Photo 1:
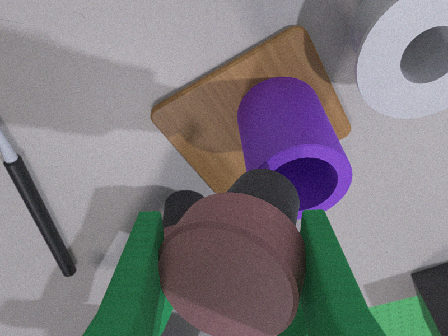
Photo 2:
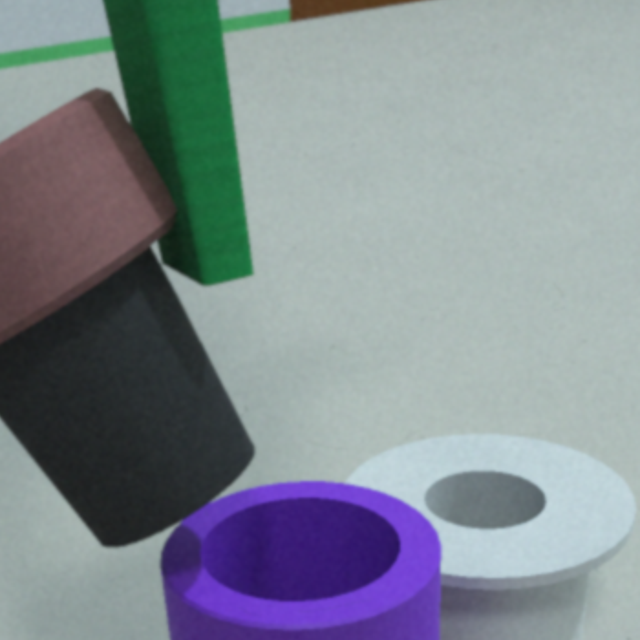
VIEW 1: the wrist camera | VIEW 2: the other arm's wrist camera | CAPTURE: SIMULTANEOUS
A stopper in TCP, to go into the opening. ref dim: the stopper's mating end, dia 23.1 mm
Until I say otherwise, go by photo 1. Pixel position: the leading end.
(264, 199)
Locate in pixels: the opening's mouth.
(301, 185)
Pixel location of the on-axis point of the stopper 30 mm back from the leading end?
(235, 261)
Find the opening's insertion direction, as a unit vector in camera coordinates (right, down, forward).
[-0.08, -0.65, 0.75]
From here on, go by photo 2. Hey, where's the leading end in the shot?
(176, 493)
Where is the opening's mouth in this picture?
(300, 545)
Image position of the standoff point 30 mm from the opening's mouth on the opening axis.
(286, 295)
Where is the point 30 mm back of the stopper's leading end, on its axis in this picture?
(21, 253)
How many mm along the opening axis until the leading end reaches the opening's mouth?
8 mm
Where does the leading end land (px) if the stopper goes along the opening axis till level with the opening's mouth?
(184, 556)
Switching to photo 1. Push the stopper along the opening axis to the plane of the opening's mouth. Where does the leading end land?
(260, 180)
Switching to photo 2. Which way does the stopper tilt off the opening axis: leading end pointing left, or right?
Right
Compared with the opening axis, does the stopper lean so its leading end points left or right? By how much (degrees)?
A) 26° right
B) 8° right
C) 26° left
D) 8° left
A
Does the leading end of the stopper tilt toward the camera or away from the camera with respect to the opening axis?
Toward
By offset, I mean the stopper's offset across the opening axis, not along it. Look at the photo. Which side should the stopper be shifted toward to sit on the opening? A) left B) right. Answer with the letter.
B
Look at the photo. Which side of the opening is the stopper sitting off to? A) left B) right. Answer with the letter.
A
